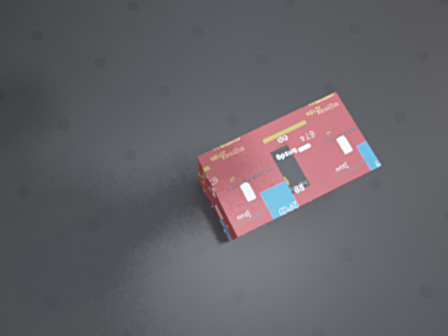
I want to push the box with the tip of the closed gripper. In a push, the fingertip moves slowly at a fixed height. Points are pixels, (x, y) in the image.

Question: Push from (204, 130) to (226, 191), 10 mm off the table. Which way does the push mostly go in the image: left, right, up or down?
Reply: down

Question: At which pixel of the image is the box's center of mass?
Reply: (277, 174)

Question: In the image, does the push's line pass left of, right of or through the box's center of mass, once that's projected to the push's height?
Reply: Left of it

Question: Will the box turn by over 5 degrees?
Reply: Yes.
